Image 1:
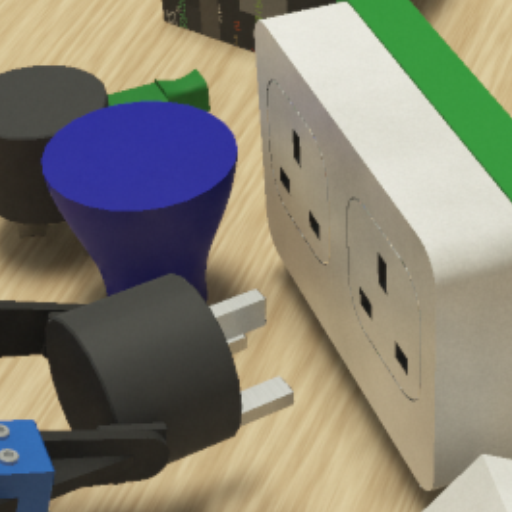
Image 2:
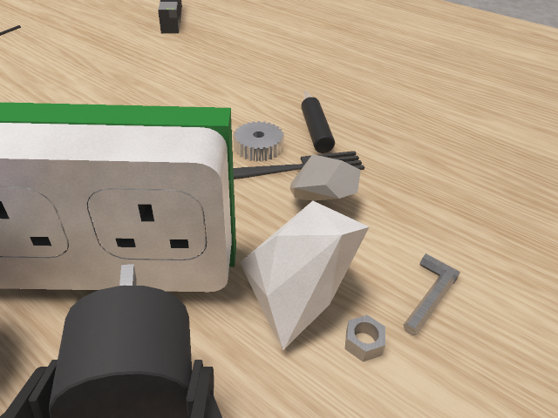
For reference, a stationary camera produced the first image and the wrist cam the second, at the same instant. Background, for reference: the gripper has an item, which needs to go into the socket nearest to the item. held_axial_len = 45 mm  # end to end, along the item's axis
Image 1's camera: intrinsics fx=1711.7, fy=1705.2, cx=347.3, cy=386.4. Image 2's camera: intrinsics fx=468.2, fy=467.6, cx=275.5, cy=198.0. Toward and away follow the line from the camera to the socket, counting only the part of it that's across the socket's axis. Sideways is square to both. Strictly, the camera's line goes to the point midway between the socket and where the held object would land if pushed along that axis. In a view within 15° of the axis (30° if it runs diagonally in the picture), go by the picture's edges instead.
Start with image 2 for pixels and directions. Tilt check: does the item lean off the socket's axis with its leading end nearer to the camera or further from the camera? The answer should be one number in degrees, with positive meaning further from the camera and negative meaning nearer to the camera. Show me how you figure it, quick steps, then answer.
Leading end at (131, 285)
30 mm back along its center line: (127, 362)
If it were straight, that would be at (109, 364)
The difference has a component of 3.9 px nearer to the camera
At about 1.7 px/mm, that's 3.9 / 1.7 = 2.3 mm
Its tail end leans asin(2.3 / 30) = 4° that way, so its leading end points further from the camera
Final answer: +4

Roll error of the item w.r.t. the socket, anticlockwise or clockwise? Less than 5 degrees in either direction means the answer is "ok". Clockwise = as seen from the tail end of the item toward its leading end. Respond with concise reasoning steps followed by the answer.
Across its leading end, its midline runs from (89, 289) to (173, 281)
Matched to the socket, that would run from (89, 291) to (172, 280)
So it's rolled about 3° clockwise
Final answer: ok

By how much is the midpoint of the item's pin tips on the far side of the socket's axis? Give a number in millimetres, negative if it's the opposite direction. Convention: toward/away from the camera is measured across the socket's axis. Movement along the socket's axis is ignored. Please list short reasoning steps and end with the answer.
Image 2: leading end at (131, 285), socket at (149, 226)
Image 1: leading end at (263, 331), socket at (382, 299)
Let g be the gap along the axis, d the offset away from image 2's camera, and s the offset to the right in image 2
s ≈ 0.0 mm
In image 2 it looks 21.4 mm out along the axis: 0.72 g + 0.69 d = 21.4
In image 1 it looks 28.3 mm out along the axis: 0.96 g + 0.25 d - 0.14 s = 28.3
Solving: g = 29.4 mm, d = 0.3 mm
Final answer: +0.3

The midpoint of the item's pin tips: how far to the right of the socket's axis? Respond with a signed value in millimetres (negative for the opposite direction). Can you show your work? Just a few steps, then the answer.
Leading end at (131, 285), socket at (149, 226)
Gap along the axis ≈ 29.6 mm
Pushed straight in, it lands at (149, 226)
Its miss has a component of 0.0 px to the right
Scale that way ≈ 2.58 px/mm
Offset = 0.0 / 2.58 = 0.0 mm
Final answer: 0.0

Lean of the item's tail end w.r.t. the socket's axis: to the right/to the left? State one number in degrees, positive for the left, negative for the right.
-10

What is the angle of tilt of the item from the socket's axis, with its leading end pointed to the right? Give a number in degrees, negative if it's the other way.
-10
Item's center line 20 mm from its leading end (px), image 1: (185, 361)
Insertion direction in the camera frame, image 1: [0.93, -0.26, 0.26]
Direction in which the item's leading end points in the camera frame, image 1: [0.85, -0.36, 0.40]
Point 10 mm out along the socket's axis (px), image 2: (143, 245)
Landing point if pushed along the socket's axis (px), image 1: (382, 299)
